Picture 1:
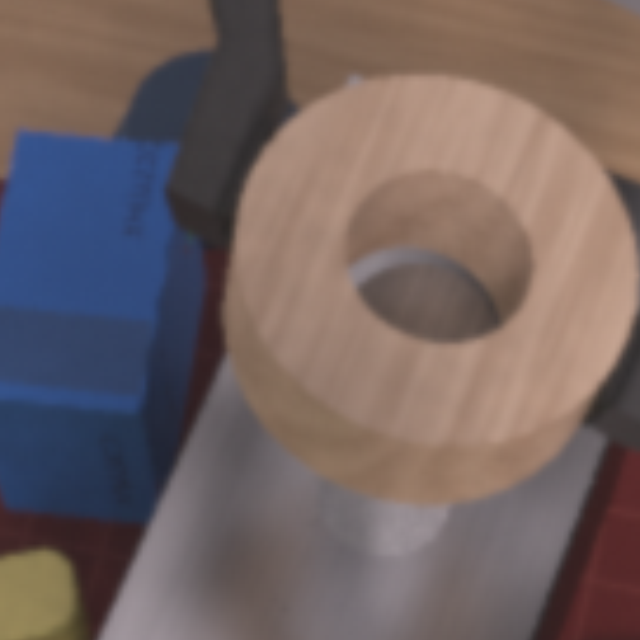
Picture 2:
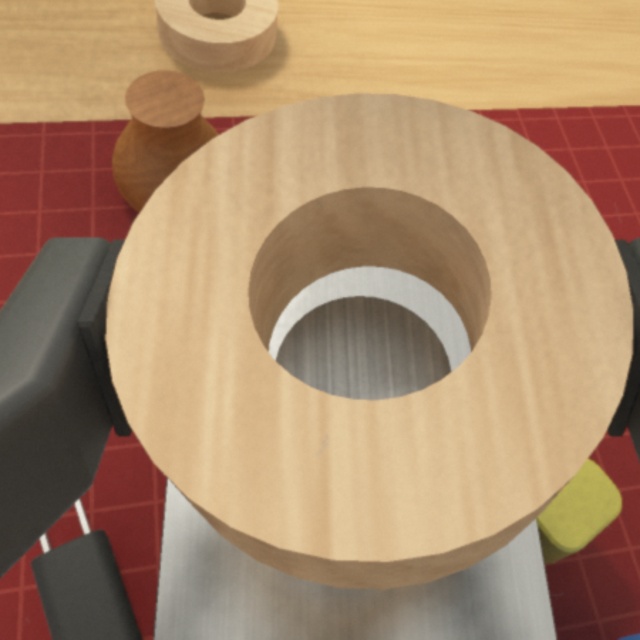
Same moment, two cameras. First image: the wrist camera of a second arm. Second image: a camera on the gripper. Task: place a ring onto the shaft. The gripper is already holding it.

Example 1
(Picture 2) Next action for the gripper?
Swing the ring's back end 4° right, pivoting on its leading end. Move the ring 0.17 cm closer to the camera. Then guide it straight on.
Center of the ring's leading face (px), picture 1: (414, 327)
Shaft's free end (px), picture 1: (419, 333)
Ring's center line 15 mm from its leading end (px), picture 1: (433, 274)
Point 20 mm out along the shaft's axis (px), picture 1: (435, 260)
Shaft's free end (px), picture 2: (363, 374)
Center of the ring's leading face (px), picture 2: (369, 353)
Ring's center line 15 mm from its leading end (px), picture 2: (369, 304)
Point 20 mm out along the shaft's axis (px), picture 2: (374, 309)
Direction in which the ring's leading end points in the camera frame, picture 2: [0.00, 0.52, 0.85]
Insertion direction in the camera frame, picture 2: [-0.07, 0.53, 0.85]
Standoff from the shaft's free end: 0.36 cm
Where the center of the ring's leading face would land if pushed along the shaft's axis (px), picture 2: (367, 364)
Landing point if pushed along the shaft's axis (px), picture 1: (411, 340)
